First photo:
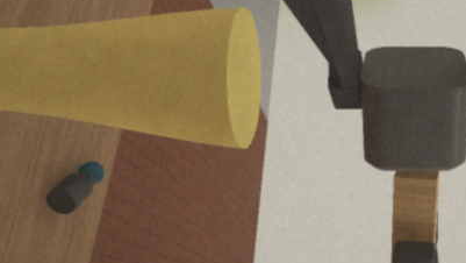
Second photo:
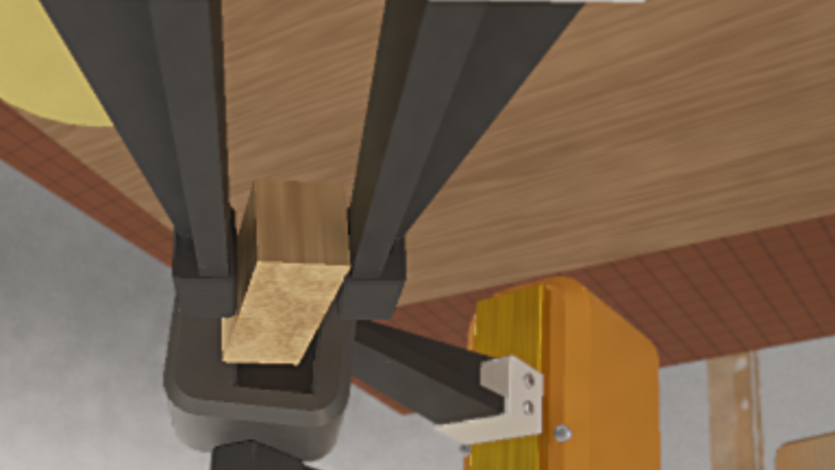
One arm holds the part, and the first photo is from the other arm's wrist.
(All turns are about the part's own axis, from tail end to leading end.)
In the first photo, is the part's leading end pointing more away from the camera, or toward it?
Toward

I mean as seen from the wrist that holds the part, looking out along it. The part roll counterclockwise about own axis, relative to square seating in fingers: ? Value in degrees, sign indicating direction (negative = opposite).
+3
